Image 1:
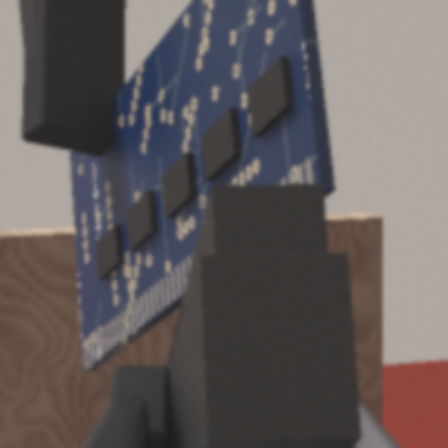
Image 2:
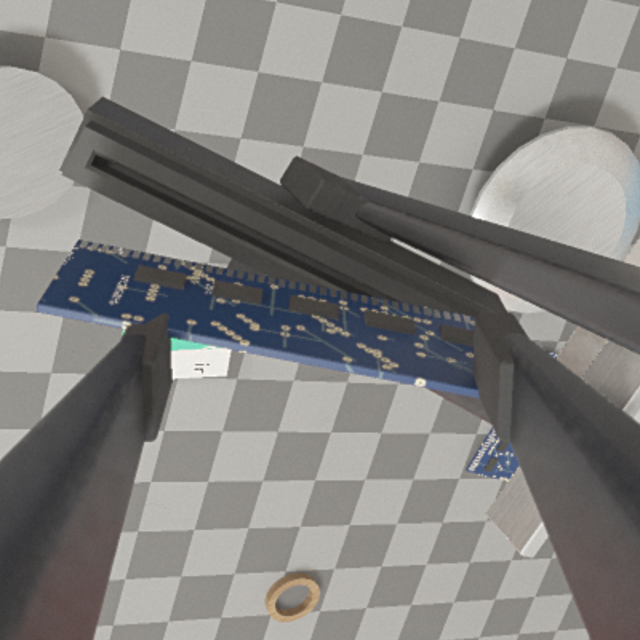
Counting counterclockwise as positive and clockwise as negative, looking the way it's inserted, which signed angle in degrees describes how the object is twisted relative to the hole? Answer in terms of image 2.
16°

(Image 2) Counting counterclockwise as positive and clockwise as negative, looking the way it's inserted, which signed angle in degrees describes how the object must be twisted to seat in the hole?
-16°

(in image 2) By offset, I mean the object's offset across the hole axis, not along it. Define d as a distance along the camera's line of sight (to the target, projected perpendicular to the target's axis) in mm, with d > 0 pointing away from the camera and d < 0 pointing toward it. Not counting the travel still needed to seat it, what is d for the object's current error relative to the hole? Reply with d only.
5.3

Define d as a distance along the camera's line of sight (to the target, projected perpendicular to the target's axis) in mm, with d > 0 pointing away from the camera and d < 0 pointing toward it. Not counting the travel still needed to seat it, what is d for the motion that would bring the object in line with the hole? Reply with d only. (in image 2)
-5.3

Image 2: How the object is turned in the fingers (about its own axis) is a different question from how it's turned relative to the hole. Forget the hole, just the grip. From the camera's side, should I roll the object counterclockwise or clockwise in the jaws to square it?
counterclockwise

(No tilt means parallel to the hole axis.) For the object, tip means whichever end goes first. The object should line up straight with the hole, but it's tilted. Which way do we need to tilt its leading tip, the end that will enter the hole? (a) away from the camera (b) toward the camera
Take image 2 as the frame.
a
